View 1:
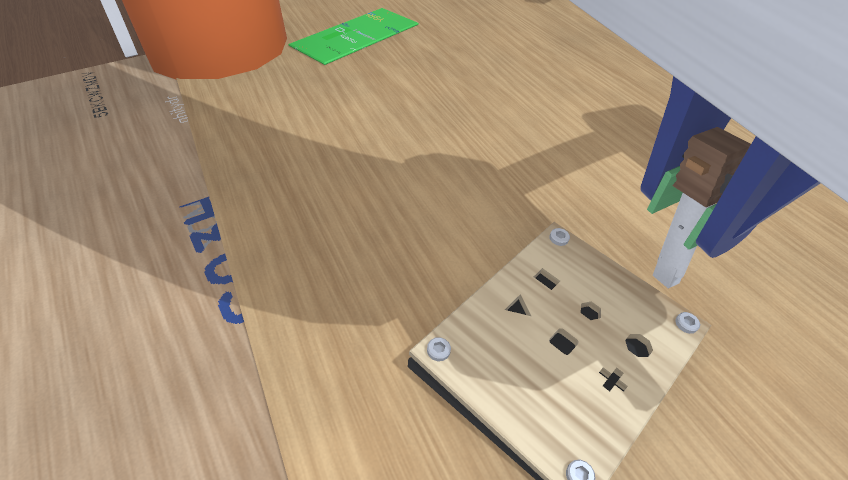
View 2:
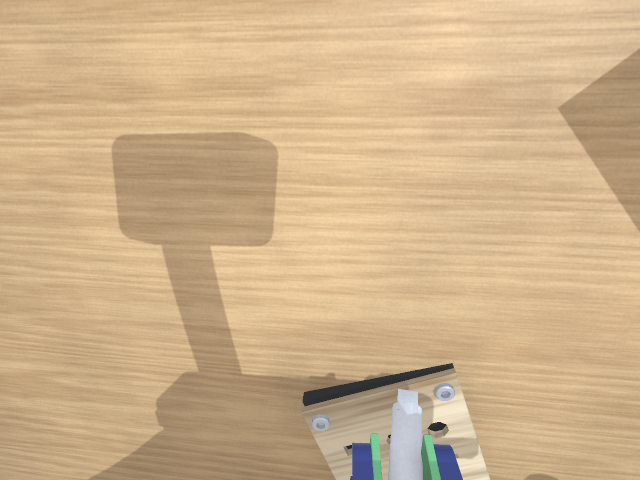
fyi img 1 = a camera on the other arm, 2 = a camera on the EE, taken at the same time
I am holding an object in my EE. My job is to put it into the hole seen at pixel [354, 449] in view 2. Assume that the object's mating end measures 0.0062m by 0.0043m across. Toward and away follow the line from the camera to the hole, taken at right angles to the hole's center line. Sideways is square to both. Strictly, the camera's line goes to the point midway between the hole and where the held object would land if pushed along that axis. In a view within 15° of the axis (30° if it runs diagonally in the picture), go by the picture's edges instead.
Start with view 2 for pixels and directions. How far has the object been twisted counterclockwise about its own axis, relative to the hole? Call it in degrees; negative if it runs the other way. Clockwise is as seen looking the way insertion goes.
-20
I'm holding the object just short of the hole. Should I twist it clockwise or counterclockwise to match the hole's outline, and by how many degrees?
Counterclockwise, 20 degrees.
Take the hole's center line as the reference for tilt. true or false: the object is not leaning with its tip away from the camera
true
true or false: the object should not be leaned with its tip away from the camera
false
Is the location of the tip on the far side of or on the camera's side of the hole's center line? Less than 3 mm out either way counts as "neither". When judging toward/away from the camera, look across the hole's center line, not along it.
Camera's side
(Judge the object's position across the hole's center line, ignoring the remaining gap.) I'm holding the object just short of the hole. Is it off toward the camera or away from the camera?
It's off toward the camera.
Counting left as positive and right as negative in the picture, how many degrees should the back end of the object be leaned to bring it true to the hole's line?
-10°
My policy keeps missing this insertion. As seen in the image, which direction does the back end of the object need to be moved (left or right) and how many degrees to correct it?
Right, 10 degrees
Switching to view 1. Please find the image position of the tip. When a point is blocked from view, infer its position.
[665, 279]
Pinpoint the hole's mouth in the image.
[546, 278]
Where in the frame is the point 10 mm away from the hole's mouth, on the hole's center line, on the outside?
[555, 258]
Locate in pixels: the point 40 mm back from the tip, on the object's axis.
[711, 166]
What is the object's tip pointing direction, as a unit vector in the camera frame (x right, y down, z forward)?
[0.05, 0.74, 0.67]
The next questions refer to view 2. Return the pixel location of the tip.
[407, 394]
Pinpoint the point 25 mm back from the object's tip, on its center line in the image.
[405, 470]
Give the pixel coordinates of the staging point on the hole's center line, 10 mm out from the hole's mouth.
[354, 476]
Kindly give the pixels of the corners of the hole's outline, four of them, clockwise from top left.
[343, 446], [360, 442], [365, 451], [347, 456]
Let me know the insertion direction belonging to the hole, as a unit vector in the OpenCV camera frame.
[0.04, -0.35, 0.94]
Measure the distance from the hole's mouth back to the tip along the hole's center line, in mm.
4 mm
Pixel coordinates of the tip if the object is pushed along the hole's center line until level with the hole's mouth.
[405, 385]
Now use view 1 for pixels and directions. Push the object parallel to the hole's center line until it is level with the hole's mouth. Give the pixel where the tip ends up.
[659, 287]
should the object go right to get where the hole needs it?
no
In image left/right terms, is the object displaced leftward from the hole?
No
